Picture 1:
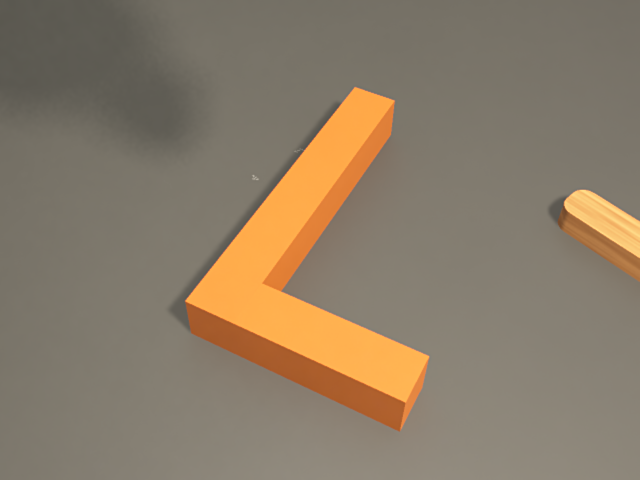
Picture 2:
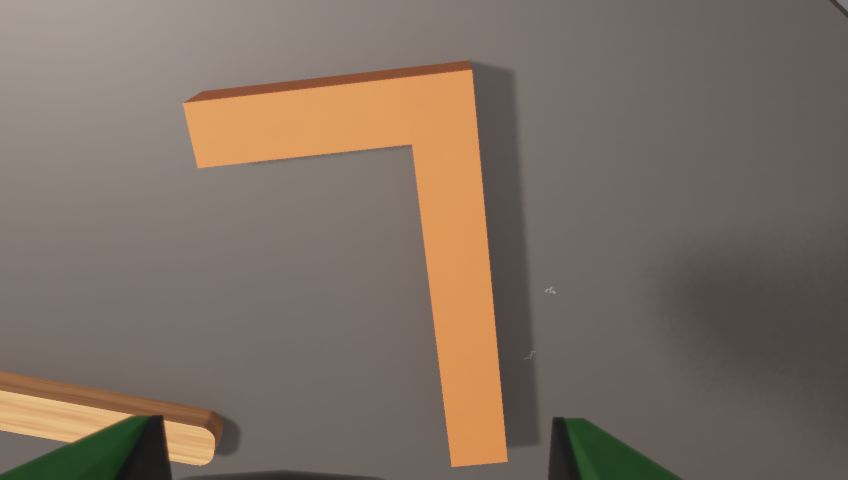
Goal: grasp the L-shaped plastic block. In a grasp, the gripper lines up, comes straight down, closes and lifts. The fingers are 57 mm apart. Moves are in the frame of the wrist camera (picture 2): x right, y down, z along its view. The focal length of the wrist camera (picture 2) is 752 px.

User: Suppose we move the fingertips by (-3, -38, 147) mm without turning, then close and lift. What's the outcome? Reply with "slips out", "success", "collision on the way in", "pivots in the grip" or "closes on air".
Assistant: collision on the way in
